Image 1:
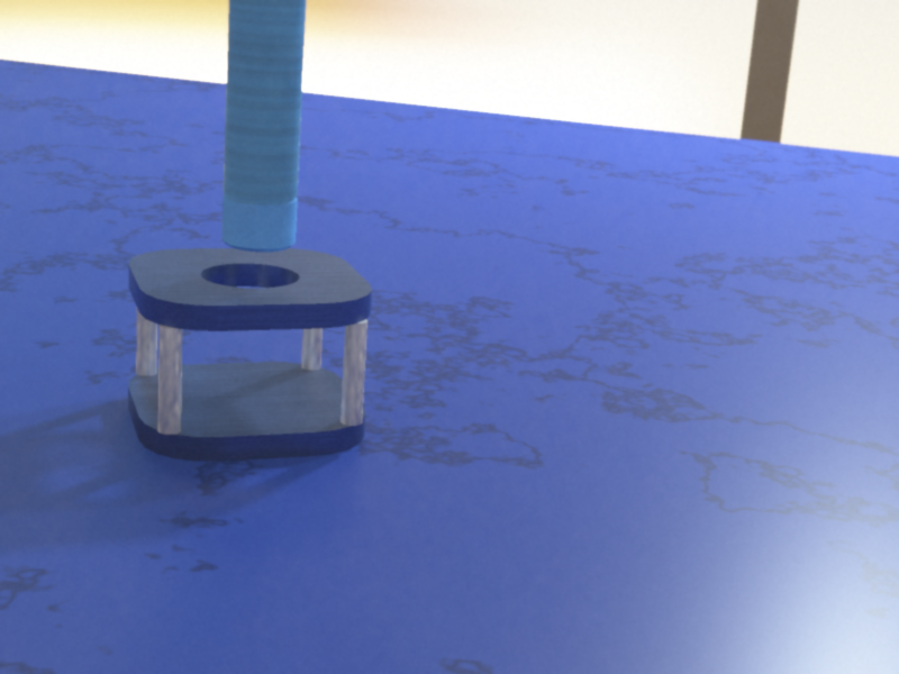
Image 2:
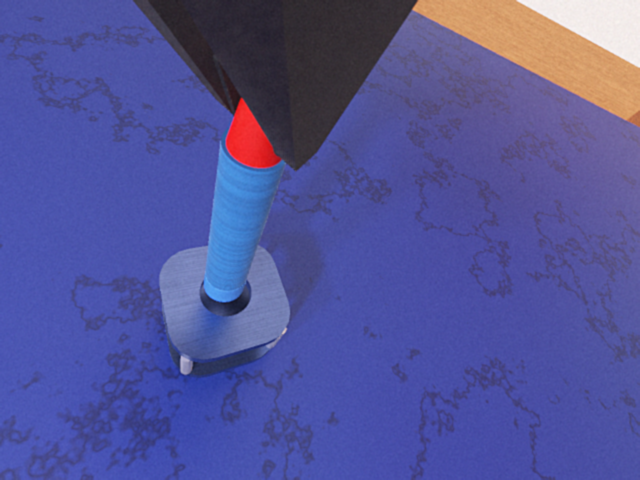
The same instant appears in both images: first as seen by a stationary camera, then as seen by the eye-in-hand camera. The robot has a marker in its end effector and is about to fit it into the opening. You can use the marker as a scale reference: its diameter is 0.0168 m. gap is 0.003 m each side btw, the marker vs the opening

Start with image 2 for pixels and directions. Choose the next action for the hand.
It's lined up and straight, so slide it straight in.
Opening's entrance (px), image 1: x=250, y=275
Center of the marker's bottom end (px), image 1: x=258, y=244
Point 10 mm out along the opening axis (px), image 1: x=251, y=233
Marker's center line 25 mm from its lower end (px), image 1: x=262, y=136
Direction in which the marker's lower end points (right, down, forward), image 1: [-0.07, 0.95, 0.29]
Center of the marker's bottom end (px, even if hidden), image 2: x=224, y=284
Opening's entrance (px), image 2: x=226, y=292
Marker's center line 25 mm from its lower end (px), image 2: x=230, y=255
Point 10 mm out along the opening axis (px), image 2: x=228, y=282
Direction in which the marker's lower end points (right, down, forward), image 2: [-0.31, 0.53, 0.79]
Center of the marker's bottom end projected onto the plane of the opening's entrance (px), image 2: x=222, y=291
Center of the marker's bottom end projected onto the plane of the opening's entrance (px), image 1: x=257, y=276
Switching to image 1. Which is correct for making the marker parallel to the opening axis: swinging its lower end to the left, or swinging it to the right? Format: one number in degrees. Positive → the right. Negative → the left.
0.4
